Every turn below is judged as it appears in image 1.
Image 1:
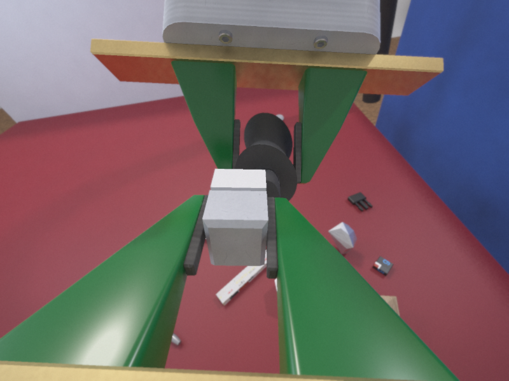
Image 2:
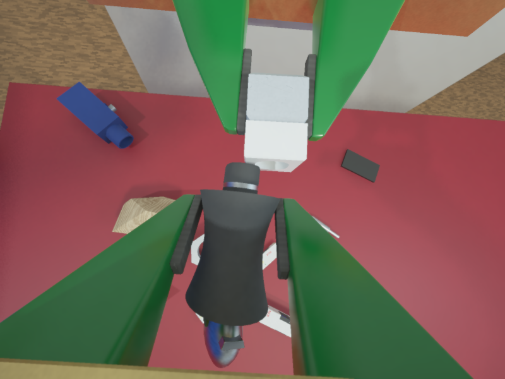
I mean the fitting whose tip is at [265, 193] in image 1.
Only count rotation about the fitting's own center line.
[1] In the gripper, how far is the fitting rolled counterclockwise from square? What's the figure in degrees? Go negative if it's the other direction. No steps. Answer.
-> 22
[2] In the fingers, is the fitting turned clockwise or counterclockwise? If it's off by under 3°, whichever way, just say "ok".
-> counterclockwise
